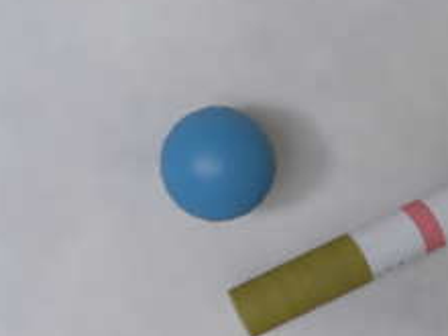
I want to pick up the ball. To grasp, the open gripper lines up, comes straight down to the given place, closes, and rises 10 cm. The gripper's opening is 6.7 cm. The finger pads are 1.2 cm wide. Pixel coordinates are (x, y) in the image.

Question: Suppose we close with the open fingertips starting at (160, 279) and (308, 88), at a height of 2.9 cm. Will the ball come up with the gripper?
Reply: No
